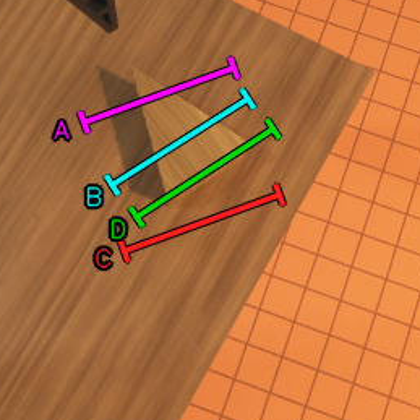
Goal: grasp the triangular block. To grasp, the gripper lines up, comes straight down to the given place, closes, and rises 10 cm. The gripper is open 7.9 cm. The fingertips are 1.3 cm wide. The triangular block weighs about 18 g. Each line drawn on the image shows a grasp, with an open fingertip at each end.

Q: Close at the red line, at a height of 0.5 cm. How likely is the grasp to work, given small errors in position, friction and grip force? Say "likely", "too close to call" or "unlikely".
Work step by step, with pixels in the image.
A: Open fingertips: (124, 251) and (279, 194)
Way in: clear.
Between the pads: nothing. They close 0.8 cm to the side of it.
Answer: unlikely
